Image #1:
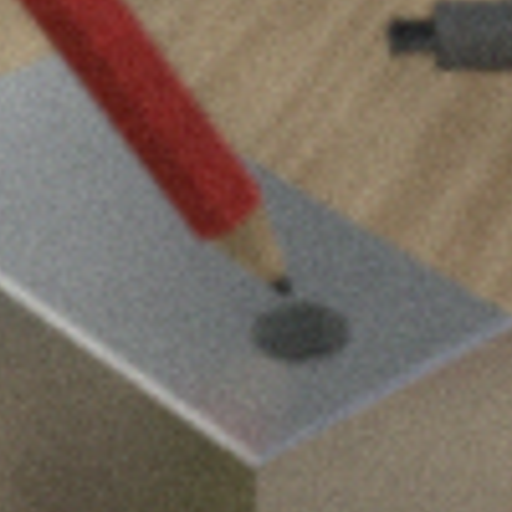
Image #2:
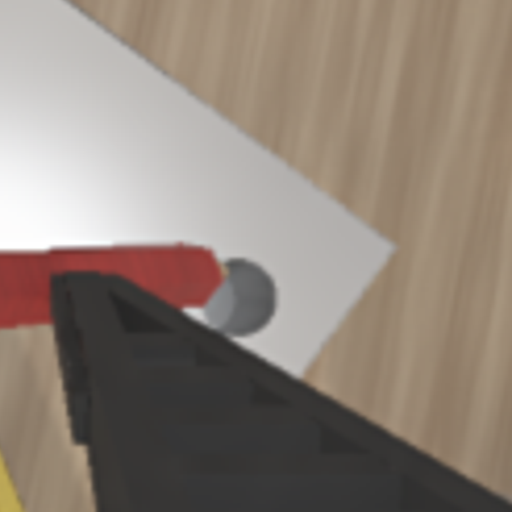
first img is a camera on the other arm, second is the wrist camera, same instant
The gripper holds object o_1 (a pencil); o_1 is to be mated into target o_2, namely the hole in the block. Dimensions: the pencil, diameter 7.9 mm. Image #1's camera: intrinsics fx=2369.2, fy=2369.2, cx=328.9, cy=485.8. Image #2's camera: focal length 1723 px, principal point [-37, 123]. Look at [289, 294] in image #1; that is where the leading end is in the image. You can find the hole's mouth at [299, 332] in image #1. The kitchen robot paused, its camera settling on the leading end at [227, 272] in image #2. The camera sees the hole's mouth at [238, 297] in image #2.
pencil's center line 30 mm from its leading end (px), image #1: [101, 40]
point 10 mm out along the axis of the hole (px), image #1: [298, 240]
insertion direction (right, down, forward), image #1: [0.01, 0.78, 0.63]
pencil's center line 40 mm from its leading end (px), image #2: [69, 283]
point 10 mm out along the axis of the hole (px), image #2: [252, 296]
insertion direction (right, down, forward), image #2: [0.00, 0.11, 0.99]
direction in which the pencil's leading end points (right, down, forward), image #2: [0.52, 0.05, 0.85]
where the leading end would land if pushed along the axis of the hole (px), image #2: [224, 272]
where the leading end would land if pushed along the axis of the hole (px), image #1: [289, 311]
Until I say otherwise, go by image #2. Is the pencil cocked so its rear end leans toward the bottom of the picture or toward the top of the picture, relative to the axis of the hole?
down
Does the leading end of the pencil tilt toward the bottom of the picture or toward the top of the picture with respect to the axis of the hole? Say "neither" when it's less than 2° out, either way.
up
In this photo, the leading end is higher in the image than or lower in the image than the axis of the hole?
higher
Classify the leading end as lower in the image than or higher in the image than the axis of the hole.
higher
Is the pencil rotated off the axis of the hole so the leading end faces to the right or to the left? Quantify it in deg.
right, 32°
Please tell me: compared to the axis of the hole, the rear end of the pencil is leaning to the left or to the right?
left
